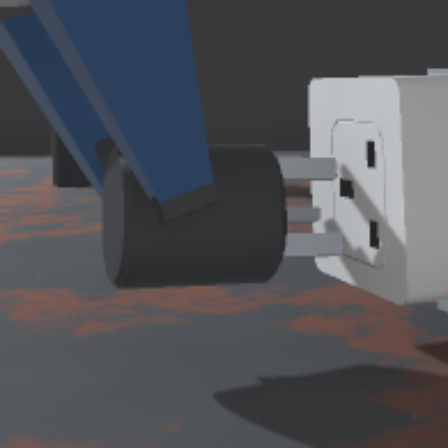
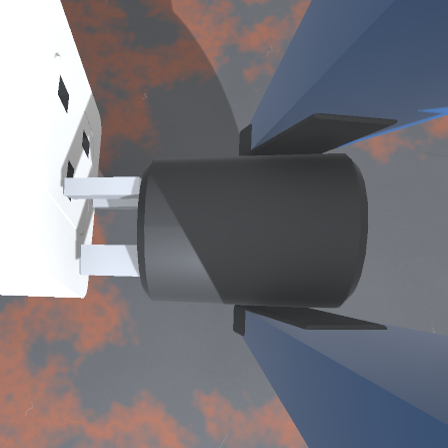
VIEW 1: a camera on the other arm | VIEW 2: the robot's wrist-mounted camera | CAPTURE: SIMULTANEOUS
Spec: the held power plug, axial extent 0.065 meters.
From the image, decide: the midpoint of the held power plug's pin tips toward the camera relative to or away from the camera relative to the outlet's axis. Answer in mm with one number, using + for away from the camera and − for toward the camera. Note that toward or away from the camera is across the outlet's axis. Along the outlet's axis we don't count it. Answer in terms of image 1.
19.3
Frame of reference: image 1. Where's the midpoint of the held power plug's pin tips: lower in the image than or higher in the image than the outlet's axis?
Lower
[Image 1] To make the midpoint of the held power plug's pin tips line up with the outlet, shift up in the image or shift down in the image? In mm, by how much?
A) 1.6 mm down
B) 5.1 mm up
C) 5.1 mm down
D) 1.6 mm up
B
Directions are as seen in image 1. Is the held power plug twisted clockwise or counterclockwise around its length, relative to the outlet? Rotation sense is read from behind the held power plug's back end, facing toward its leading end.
Counterclockwise
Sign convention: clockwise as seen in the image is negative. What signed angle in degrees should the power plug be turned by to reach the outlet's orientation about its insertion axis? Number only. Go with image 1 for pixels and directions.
-16
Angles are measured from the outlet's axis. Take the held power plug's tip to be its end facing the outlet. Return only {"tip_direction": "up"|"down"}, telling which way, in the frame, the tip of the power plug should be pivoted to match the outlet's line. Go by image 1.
{"tip_direction": "up"}
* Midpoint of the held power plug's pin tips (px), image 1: (325, 211)
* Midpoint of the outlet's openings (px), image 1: (357, 191)
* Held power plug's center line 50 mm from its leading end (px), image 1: (163, 214)
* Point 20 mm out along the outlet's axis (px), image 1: (292, 196)
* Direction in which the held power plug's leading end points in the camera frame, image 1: [0.93, 0.06, 0.35]
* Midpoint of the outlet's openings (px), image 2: (72, 154)
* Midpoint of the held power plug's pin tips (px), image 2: (81, 231)
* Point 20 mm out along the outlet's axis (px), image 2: (148, 153)
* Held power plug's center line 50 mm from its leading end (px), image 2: (276, 232)
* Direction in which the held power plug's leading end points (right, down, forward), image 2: [-0.98, -0.02, 0.19]
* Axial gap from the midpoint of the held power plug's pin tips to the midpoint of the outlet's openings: 2.2 mm
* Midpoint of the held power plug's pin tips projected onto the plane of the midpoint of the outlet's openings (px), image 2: (73, 231)
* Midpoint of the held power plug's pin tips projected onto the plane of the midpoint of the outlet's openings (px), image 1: (332, 210)
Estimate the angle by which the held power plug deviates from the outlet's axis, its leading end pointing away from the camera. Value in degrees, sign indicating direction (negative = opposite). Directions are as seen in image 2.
4
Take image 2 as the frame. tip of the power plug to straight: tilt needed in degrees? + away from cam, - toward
-4°
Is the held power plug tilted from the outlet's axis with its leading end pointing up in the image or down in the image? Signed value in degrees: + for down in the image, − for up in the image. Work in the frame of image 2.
1
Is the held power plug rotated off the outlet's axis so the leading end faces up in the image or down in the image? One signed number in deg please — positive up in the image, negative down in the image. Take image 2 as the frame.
-1
